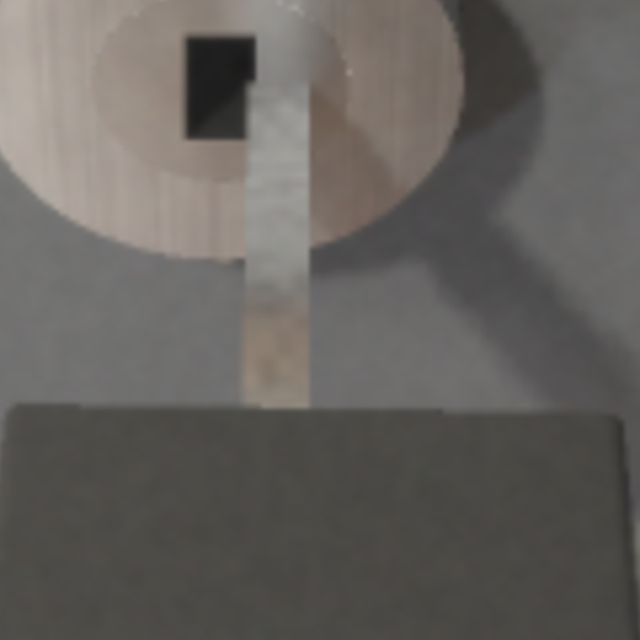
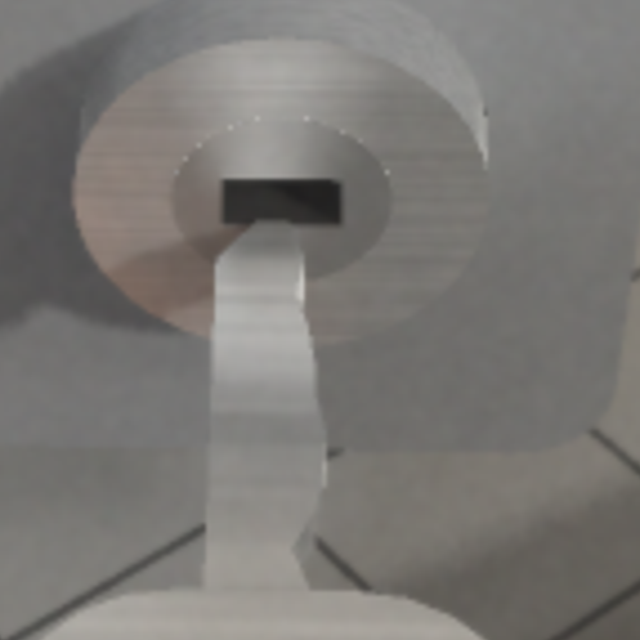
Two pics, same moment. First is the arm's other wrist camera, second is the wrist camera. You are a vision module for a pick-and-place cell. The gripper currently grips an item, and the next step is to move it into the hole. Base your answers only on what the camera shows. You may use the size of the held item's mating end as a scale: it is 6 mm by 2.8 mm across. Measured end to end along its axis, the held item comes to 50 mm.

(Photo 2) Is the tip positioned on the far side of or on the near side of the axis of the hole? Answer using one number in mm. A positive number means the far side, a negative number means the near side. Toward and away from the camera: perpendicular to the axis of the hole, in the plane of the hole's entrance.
+2.7

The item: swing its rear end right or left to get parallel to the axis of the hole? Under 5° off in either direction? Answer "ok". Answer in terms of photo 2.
ok
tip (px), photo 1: (278, 97)
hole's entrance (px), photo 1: (220, 87)
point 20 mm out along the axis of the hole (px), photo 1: (211, 411)
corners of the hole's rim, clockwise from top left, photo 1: (182, 33), (256, 33), (257, 140), (185, 139)
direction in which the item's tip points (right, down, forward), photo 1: [-0.01, -0.68, 0.73]
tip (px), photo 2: (272, 240)
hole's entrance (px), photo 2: (281, 202)
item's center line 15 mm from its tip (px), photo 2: (269, 440)
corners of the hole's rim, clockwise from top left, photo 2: (220, 177), (343, 179), (341, 226), (220, 224)
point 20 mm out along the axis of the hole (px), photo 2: (278, 475)
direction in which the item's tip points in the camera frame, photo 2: [0.01, -0.69, 0.72]
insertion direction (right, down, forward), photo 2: [0.01, -0.69, 0.72]
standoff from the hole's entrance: 0.2 mm
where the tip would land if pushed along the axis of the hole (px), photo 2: (272, 238)
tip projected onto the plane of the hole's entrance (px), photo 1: (278, 95)
